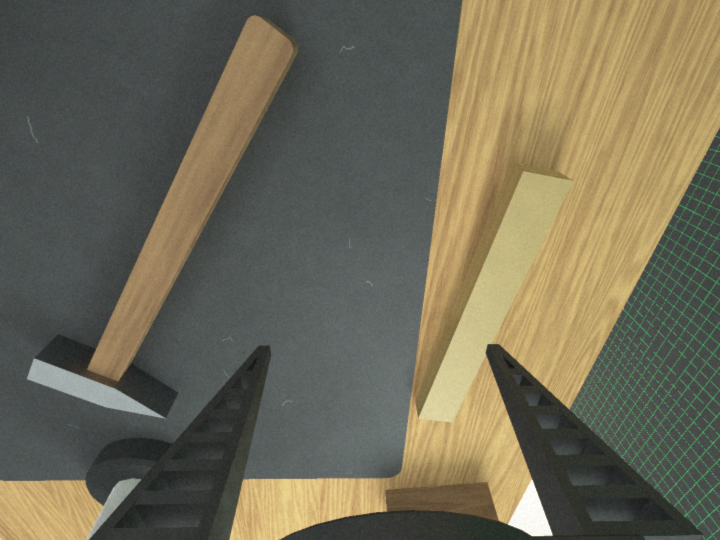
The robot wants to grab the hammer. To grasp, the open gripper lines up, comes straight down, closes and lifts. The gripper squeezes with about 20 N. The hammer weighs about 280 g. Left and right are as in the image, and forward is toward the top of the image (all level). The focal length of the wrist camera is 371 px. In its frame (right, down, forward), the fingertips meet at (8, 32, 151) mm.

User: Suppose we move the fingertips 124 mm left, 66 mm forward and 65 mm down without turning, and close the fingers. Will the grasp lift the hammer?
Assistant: No

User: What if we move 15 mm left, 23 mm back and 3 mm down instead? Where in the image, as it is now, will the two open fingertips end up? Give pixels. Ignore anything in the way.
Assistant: (245, 383) and (442, 381)

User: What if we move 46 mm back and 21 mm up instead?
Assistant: (274, 466) and (482, 464)

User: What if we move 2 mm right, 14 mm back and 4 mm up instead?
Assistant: (277, 382) and (488, 380)

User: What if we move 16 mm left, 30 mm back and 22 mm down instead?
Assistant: (255, 362) and (431, 361)

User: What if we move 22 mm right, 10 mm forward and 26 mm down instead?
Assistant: (326, 290) and (520, 290)

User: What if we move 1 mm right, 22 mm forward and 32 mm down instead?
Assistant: (281, 262) and (476, 261)

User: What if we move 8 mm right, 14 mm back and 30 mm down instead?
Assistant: (302, 328) and (479, 327)
